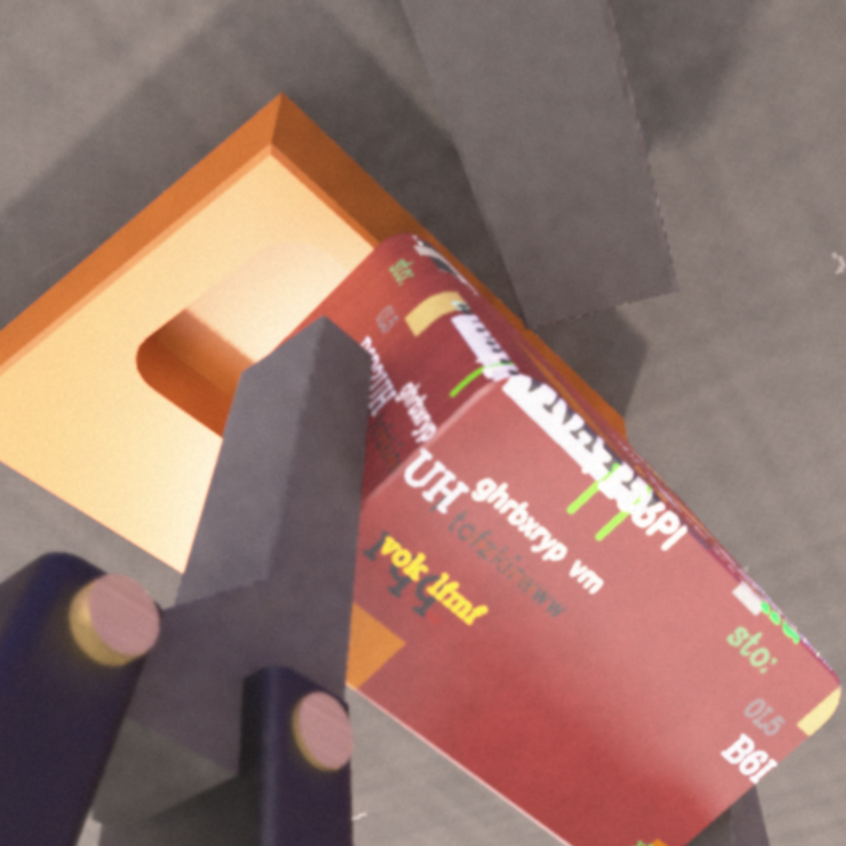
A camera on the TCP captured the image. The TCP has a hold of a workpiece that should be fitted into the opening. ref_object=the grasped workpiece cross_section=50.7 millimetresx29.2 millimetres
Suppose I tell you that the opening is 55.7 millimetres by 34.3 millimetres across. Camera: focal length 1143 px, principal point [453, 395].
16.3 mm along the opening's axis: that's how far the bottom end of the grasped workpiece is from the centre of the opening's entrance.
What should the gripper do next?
Swing the workpiece's tail end 12° left and 21° away from the camera, pivoting on its leading end. Move the workpiece 14.2 mm left and 12.1 mm away from the camera. Then guide it straight in.
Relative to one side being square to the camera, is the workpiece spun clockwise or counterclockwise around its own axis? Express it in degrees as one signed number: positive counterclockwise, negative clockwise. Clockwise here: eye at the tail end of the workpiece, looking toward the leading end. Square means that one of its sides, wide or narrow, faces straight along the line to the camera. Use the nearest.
16
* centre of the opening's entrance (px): [352, 416]
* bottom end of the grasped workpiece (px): [460, 444]
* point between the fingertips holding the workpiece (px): [512, 530]
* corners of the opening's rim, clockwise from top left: [114, 362], [294, 223], [571, 466], [396, 563]
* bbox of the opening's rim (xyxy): [114, 223, 571, 563]
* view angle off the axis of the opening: 44°
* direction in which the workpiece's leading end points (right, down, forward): [-0.23, -0.37, 0.90]
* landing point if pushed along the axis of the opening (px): [460, 355]
